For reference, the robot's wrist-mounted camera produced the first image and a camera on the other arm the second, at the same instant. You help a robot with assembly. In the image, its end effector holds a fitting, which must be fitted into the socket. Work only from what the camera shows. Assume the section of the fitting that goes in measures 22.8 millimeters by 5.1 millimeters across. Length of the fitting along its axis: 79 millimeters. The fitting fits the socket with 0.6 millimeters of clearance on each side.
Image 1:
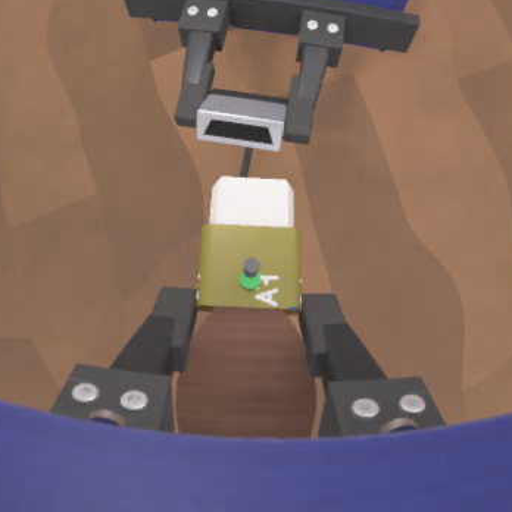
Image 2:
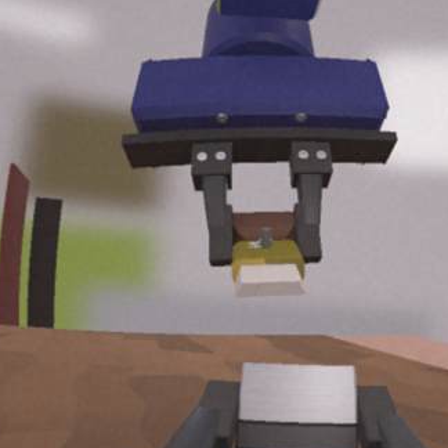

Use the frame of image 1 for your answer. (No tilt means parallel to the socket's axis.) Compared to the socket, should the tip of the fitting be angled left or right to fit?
Right.
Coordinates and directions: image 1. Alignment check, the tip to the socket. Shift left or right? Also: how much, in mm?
9 mm left
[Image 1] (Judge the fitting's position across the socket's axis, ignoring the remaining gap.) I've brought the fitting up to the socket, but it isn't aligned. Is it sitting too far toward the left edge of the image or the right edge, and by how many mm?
The right edge, 9 mm
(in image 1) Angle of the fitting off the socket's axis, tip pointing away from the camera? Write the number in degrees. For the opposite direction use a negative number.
-28
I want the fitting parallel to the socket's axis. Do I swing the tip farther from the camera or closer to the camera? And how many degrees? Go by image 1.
28° farther
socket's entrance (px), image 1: (238, 131)
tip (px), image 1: (253, 182)
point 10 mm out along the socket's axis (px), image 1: (233, 144)
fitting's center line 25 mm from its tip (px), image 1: (250, 269)
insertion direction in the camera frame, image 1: [0.13, -0.49, 0.86]
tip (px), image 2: (271, 289)
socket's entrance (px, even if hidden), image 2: (298, 372)
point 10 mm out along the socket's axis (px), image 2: (299, 340)
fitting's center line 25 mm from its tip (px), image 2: (266, 261)
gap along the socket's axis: 28 mm
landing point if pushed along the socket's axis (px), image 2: (265, 372)
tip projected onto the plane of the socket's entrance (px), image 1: (265, 138)
